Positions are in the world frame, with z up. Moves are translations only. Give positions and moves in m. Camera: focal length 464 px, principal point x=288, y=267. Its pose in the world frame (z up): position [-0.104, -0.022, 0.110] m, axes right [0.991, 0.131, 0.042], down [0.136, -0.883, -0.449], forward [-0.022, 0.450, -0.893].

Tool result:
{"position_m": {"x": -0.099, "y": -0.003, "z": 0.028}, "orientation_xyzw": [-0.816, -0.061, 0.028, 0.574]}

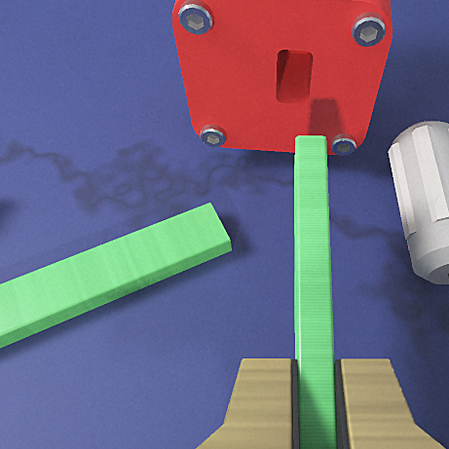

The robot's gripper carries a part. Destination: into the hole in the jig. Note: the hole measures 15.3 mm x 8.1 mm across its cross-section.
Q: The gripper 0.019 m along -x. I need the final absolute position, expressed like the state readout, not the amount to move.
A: {"x": -0.118, "y": -0.003, "z": 0.028}
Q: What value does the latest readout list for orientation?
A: [-0.816, -0.061, 0.028, 0.574]
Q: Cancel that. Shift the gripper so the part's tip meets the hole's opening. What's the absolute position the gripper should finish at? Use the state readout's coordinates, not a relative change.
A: {"x": -0.105, "y": 0.019, "z": 0.028}
